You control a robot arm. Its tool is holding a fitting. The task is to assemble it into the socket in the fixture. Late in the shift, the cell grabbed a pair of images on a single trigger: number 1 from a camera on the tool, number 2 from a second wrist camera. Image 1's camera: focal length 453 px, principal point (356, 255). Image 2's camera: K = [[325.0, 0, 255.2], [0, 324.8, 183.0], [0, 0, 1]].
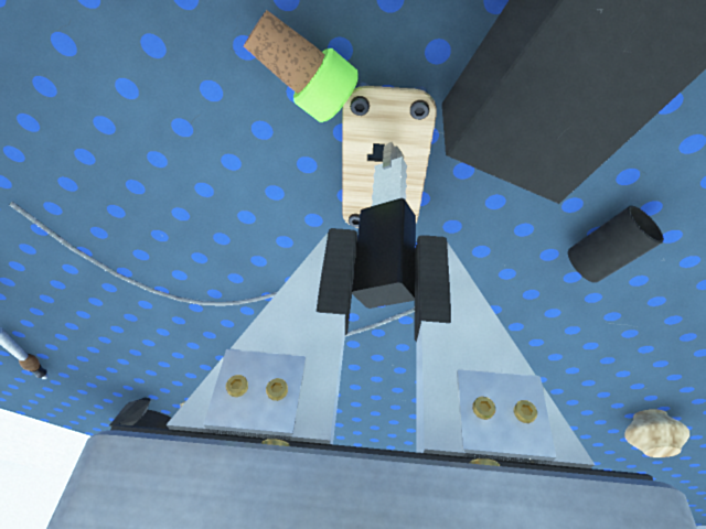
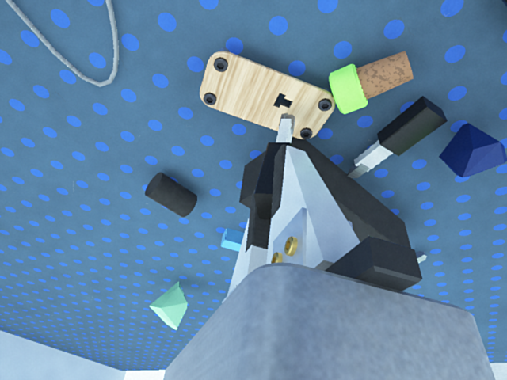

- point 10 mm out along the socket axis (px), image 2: (283, 115)

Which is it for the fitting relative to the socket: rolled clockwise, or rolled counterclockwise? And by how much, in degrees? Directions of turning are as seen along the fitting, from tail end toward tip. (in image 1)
counterclockwise, 30°
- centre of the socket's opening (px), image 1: (378, 152)
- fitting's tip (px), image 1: (392, 145)
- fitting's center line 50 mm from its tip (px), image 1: (384, 274)
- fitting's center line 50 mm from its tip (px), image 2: (272, 193)
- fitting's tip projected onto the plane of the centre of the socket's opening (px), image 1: (392, 141)
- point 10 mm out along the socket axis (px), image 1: (376, 171)

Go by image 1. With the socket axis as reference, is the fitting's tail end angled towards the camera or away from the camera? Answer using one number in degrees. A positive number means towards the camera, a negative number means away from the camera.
-7

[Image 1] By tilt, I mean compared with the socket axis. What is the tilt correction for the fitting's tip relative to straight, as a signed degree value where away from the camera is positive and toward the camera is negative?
+7°
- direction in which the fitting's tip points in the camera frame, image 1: [0.08, -0.82, 0.56]

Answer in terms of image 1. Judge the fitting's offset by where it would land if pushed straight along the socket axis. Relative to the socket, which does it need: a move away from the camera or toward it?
away

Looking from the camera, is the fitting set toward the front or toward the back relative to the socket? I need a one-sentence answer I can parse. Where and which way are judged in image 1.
It is set toward the front.

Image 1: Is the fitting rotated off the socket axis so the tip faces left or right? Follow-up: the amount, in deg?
0°
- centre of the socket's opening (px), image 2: (283, 102)

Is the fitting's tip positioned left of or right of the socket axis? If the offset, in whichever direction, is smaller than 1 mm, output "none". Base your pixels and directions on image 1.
right

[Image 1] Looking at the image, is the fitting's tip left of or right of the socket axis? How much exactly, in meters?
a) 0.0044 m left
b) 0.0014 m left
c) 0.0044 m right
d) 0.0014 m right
c
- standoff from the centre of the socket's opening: 0.0023 m
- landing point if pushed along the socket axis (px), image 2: (289, 112)
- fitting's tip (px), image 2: (289, 115)
